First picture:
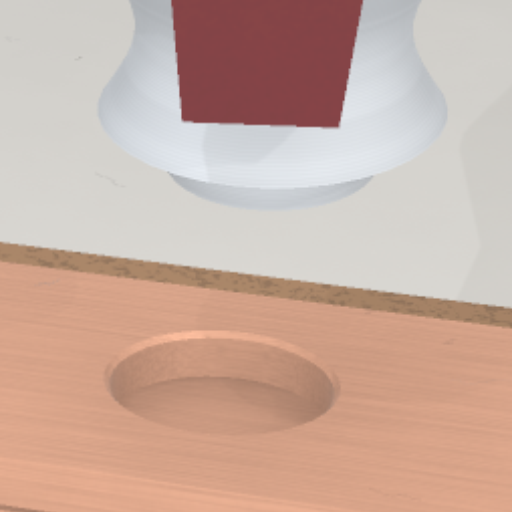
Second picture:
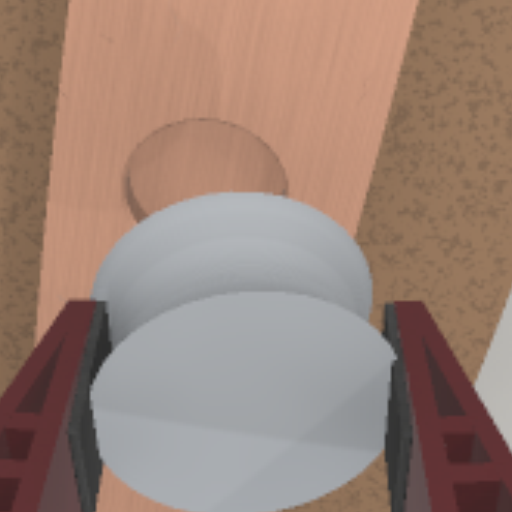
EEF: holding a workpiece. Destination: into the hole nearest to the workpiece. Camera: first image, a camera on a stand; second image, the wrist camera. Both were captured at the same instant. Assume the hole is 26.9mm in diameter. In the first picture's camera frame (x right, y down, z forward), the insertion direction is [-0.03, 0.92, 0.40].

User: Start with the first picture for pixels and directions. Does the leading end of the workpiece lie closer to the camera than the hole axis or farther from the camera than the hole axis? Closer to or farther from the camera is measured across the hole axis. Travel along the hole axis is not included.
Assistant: Closer
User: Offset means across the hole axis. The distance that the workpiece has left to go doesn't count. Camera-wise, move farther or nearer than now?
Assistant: Farther
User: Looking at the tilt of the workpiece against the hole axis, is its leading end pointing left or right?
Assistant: Right
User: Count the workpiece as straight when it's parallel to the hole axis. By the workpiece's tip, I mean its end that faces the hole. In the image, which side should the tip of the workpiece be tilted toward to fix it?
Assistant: Left
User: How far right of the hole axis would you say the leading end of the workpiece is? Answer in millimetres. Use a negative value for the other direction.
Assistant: 4
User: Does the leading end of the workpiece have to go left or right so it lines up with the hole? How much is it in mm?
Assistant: Left, 4 mm
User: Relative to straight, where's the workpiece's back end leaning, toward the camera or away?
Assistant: It's leaning toward the camera.
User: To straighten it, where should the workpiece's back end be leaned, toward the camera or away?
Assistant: It should be leaned away from the camera.
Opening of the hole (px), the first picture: x=221, y=380
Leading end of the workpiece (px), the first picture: x=270, y=159
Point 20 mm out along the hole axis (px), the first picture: x=229, y=225
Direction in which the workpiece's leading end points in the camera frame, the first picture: [0.02, 0.86, 0.51]
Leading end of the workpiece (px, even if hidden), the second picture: x=228, y=280
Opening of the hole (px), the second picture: x=204, y=193
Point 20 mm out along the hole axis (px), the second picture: x=196, y=262
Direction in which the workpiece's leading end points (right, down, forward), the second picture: [-0.13, -0.46, 0.88]
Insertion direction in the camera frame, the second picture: [0.00, -0.43, 0.90]
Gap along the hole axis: 30 mm
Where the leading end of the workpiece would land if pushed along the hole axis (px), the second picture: x=235, y=172
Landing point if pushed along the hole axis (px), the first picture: x=256, y=401
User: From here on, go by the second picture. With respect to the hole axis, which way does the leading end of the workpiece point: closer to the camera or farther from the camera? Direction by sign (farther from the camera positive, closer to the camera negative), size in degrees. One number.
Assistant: -1
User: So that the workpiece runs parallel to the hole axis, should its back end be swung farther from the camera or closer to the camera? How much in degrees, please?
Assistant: Closer, 1 degree
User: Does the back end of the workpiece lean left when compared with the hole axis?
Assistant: No
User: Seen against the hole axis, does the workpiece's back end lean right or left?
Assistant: Right
